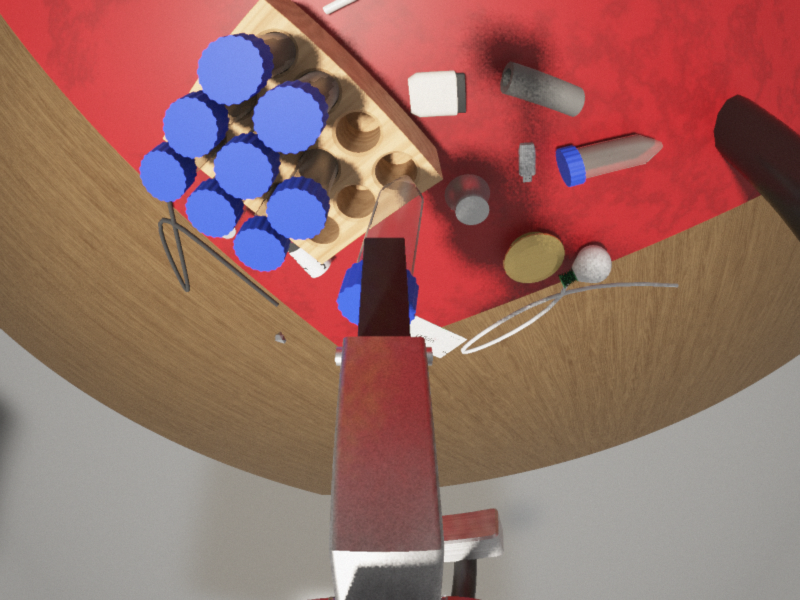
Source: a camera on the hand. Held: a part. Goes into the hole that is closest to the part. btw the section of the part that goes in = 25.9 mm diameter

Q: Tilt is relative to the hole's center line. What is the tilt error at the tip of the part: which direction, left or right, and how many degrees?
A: Right, 7.1°

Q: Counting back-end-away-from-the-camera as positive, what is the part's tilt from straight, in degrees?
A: 4.3 degrees

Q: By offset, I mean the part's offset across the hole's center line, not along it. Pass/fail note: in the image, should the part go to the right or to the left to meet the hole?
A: To the left

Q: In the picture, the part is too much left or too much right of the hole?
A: Too much right

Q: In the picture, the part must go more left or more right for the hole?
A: More left
